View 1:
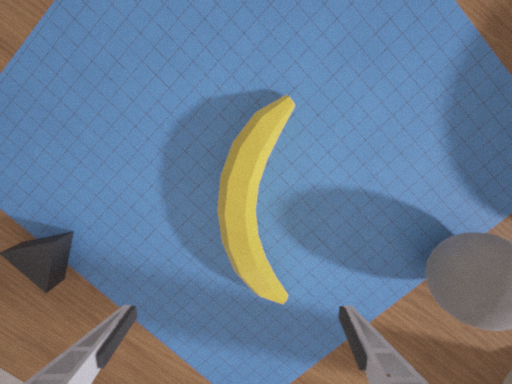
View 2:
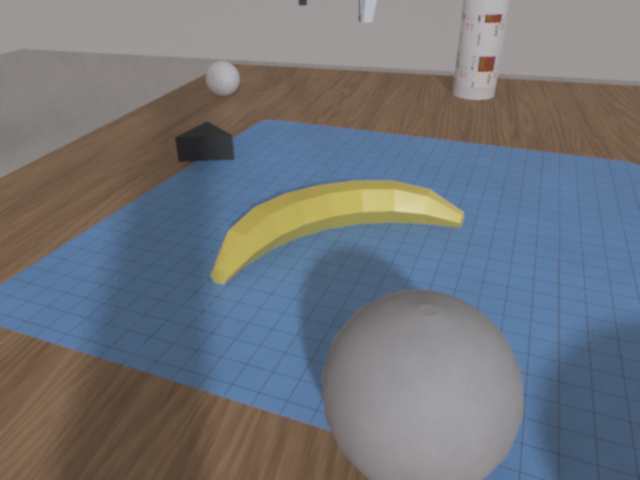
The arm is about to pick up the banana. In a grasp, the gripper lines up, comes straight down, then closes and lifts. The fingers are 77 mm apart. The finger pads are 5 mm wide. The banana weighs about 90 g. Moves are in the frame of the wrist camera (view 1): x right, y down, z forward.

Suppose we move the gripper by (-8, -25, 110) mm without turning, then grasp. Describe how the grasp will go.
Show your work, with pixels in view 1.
Open fingertips: (186, 218) and (286, 218)
Their height above the table: 30 mm
Way in: clear.
Between the pads: nothing. They close 2 mm short of it.
Answer: The fingers miss it, and close on air.

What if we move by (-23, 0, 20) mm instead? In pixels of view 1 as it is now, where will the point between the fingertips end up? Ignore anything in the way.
(190, 292)

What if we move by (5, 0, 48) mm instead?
(251, 274)

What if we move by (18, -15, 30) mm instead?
(278, 254)

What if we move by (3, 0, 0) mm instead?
(244, 311)

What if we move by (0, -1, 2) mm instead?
(237, 306)

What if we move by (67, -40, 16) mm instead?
(391, 205)

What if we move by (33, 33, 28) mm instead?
(309, 355)
